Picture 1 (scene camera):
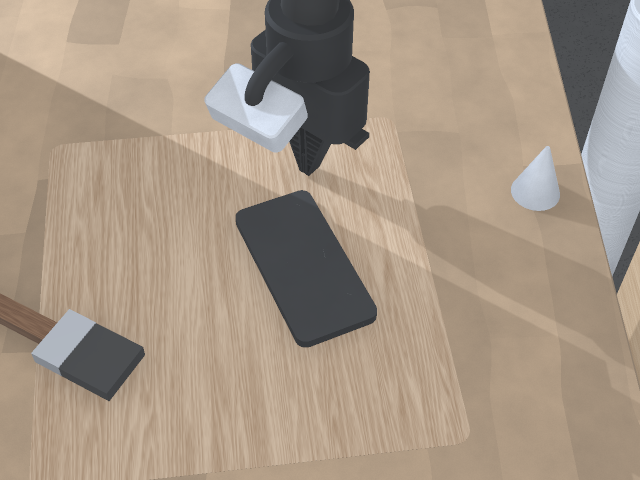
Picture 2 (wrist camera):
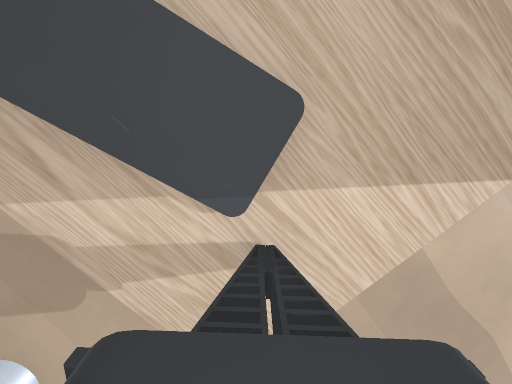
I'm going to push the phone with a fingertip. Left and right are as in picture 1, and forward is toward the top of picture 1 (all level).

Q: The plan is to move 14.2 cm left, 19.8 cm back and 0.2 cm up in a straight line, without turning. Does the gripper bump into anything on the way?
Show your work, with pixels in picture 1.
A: Path of the gripper's tip: (309, 168) to (124, 355)
Height above the table: 0.5 cm to 0.7 cm
After 2.8 cm, a finger hits the phone at (290, 193).
Answer: Yes
